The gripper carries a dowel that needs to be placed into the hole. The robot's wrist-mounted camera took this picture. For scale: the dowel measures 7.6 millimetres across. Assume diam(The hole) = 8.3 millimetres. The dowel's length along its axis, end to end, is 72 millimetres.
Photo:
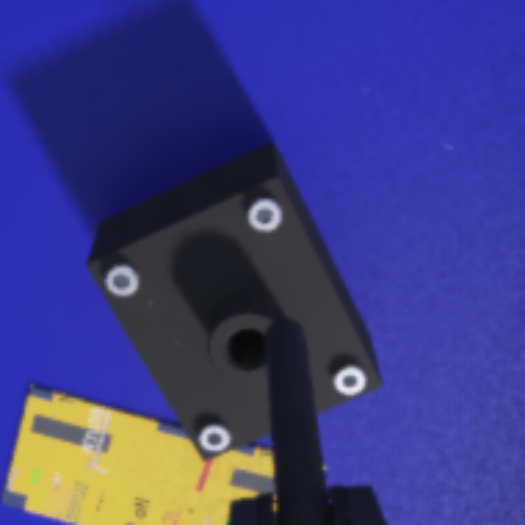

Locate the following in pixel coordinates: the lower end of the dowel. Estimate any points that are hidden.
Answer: x=285, y=335

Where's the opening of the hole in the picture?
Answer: x=248, y=349

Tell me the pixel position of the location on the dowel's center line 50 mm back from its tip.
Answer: x=300, y=485

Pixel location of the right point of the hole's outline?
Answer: x=269, y=347

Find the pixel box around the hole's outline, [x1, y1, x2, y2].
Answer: [227, 330, 269, 367]

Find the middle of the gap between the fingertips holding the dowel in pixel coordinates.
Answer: x=303, y=510

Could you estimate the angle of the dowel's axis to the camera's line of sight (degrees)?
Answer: 26 degrees

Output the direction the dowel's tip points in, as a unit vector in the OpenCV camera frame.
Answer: [-0.07, -0.33, 0.94]

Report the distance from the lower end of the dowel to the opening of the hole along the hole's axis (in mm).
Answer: 9 mm

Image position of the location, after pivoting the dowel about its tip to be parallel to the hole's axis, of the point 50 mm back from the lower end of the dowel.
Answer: x=299, y=489

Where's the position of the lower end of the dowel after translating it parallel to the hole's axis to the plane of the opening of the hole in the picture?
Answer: x=283, y=313

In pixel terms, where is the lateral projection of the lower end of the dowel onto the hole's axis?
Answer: x=248, y=371

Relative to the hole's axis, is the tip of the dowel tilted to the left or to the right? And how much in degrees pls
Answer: 0 degrees

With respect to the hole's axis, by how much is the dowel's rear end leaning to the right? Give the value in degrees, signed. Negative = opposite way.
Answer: 0

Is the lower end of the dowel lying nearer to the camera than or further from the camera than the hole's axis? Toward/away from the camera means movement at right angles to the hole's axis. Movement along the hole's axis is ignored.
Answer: nearer

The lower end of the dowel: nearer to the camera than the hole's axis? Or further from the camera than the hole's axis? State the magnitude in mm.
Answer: nearer, 7 mm

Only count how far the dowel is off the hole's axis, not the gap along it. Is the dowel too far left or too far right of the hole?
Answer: right

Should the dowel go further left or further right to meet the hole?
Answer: left
